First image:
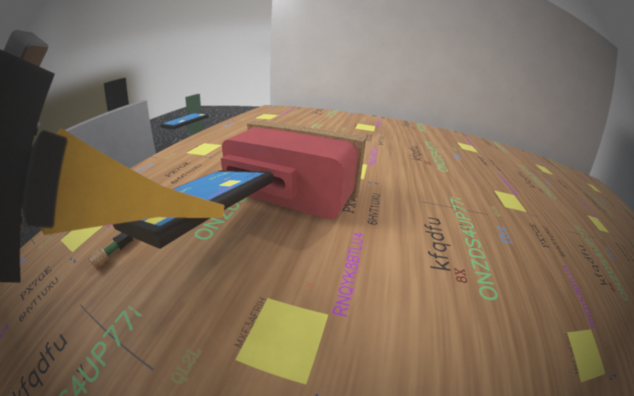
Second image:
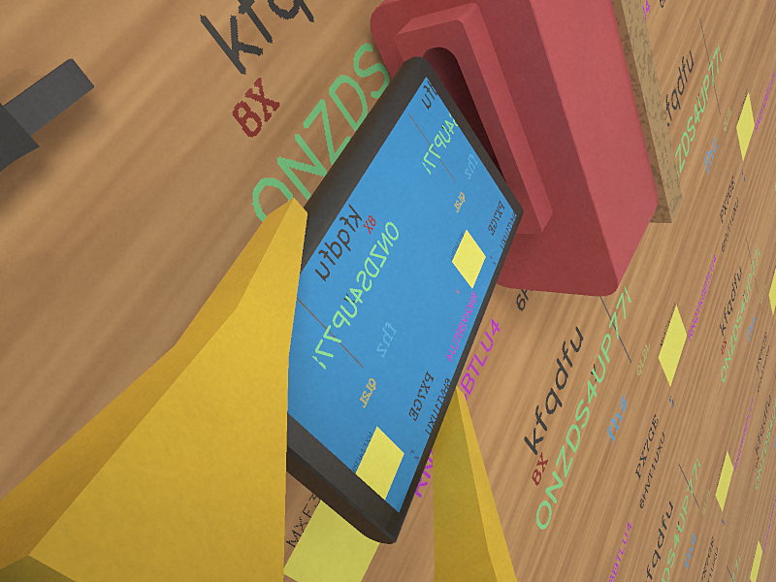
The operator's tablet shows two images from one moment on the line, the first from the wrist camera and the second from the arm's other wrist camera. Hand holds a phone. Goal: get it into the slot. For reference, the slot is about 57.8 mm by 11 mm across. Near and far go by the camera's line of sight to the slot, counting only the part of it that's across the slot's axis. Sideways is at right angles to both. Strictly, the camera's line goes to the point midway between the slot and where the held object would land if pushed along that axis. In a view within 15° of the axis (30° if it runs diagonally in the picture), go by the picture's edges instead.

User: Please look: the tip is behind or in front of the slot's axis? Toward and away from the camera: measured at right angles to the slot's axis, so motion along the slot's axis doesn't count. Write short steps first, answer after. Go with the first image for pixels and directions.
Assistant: The first image: tip at (243, 176), slot at (253, 177)
The second image: tip at (466, 144), slot at (472, 141)
Let g be the gap along the axis, d the offset away from the first image's camera, and s the offset downward in the first image
s ≈ -5.4 mm
In the first image it looks 5.9 mm out along the axis: 0.71 g + 0.71 d + 0.01 s = 5.9
In the second image it looks -0.9 mm across the axis (right is positive): -1.0 d = -0.9
Solving: g = 7.5 mm, d = 0.9 mm
=> behind
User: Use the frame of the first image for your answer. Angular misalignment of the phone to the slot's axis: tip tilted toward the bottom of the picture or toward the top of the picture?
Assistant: down
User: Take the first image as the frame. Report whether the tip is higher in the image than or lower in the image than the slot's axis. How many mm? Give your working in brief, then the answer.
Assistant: Tip at (243, 176), slot at (253, 177)
Gap along the axis ≈ 7.5 mm
Pushed straight in, it lands at (249, 172)
Its miss has a component of 6.8 px toward the top of the picture
Scale that way ≈ 1.25 px/mm
Offset = 6.8 / 1.25 = 5.4 mm
=> 5.4 mm higher
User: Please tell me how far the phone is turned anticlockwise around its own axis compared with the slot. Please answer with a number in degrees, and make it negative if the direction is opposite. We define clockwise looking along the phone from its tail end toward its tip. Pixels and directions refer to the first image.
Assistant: 9
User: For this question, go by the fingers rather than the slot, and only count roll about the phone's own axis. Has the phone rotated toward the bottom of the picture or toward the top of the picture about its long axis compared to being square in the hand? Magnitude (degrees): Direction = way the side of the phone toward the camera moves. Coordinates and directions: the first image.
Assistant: 0°
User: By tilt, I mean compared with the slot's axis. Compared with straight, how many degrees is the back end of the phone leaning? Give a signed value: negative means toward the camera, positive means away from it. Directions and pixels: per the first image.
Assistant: -7°
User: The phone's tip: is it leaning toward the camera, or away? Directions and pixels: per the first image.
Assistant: away
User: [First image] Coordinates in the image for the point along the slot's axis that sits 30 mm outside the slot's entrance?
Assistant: (229, 194)
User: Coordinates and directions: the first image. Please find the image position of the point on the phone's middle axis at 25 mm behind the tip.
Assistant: (222, 185)
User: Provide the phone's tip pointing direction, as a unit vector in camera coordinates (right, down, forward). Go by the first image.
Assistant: [0.35, -0.33, 0.88]
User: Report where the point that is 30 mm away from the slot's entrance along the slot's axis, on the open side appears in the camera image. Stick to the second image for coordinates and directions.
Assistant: (421, 209)
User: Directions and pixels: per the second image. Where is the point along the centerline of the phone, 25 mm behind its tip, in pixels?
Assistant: (435, 204)
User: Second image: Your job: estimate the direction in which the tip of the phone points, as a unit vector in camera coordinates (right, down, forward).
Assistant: [0.38, -0.73, 0.57]
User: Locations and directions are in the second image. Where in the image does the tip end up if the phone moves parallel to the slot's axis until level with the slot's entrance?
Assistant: (478, 128)
